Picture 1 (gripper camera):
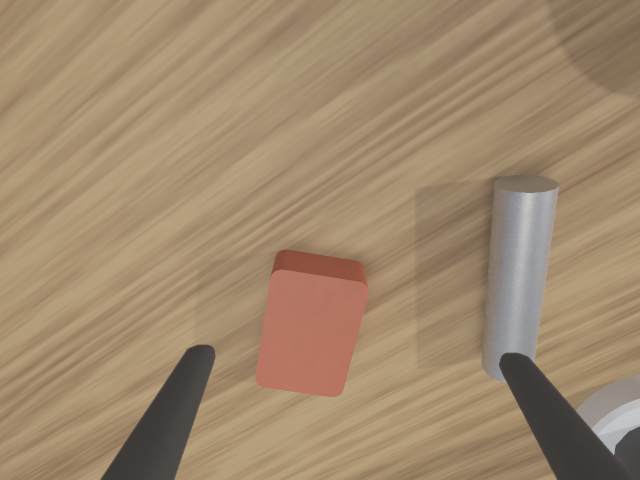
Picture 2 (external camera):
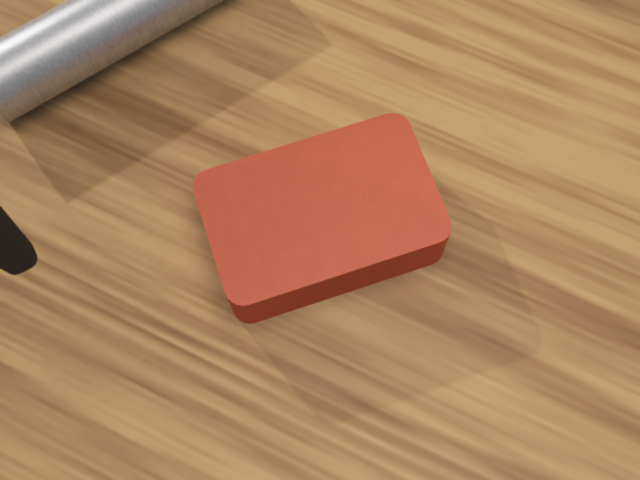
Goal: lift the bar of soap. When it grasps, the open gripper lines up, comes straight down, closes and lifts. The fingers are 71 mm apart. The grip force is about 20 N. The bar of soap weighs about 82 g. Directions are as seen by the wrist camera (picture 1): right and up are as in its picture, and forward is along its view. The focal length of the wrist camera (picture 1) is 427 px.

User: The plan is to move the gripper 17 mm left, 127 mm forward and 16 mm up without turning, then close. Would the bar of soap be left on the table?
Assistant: Yes

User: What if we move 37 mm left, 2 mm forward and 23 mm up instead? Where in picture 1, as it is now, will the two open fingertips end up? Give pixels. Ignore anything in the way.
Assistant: [70, 260] and [351, 267]

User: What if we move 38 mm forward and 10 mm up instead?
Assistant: [242, 292] and [452, 298]
